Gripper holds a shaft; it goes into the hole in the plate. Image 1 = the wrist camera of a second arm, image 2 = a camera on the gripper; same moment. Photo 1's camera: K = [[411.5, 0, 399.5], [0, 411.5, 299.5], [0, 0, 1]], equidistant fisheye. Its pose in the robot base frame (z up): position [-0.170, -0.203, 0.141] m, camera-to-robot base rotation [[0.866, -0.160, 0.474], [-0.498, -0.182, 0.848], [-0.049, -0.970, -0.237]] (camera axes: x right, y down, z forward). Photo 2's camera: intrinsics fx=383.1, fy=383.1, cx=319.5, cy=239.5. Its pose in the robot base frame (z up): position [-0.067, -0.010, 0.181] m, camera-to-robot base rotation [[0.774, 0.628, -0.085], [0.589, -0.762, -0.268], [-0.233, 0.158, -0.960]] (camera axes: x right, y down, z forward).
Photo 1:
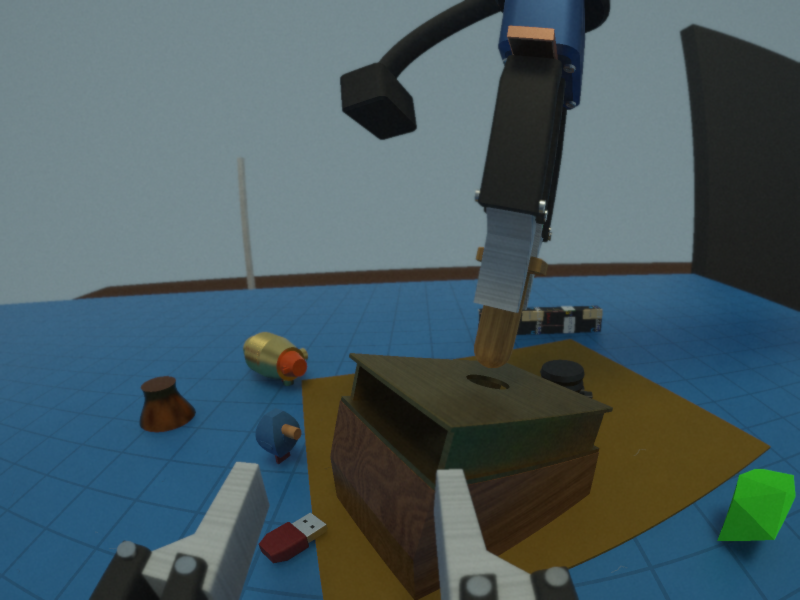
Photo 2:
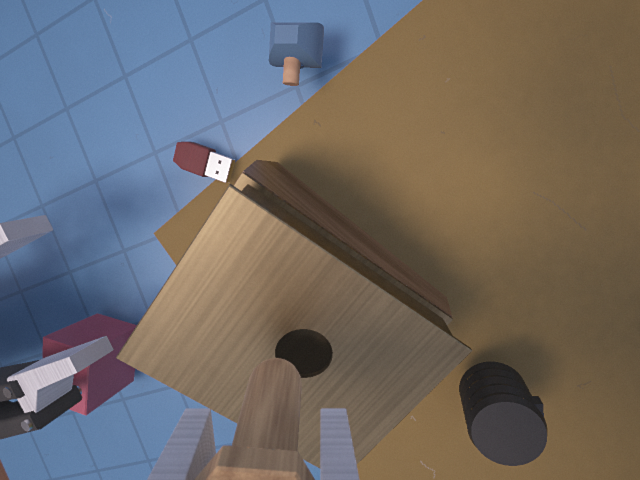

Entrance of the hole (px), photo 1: [488, 381]
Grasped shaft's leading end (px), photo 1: [488, 367]
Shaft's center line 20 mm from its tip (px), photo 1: [499, 321]
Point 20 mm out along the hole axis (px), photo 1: [498, 338]
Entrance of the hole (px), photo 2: [303, 354]
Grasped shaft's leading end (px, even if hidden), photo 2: [277, 368]
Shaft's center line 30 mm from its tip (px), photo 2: [265, 446]
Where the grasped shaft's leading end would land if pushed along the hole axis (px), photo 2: [280, 353]
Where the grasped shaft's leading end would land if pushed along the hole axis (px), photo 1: [483, 385]
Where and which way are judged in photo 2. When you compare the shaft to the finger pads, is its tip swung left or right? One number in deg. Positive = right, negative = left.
0
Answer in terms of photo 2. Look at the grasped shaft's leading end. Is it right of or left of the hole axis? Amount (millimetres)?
Left, 8.1 mm
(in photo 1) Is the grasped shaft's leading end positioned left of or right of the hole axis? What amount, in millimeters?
Left, 1.3 mm
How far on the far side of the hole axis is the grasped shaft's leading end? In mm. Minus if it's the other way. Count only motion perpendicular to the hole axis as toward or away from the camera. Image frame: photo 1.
-8.1
